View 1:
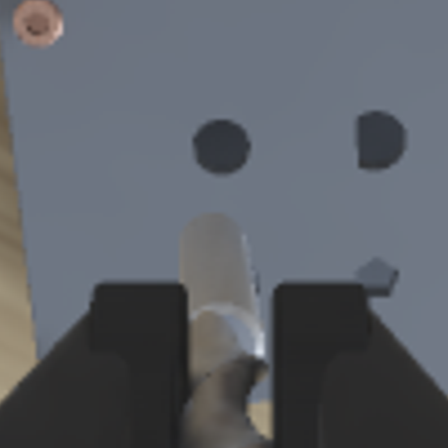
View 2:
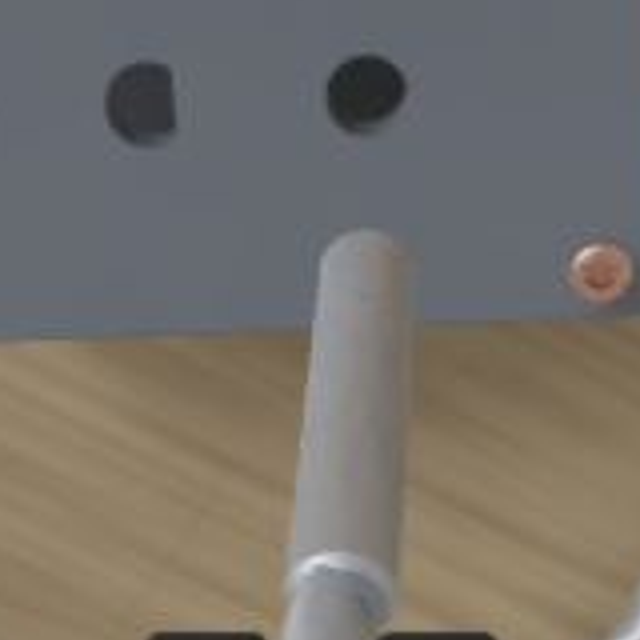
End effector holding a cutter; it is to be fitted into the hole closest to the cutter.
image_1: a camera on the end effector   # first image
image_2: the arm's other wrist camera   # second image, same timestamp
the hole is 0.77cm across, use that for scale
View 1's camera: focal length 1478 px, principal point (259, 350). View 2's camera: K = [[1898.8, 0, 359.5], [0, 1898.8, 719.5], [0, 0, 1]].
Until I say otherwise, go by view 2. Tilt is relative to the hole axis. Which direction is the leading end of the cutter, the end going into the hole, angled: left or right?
right
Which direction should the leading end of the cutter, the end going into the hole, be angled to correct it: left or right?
left
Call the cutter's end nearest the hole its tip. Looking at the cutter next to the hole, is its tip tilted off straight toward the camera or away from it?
Its tip is tilted off toward the camera.
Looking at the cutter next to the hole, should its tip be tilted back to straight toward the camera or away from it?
Its tip should be tilted back away from the camera.
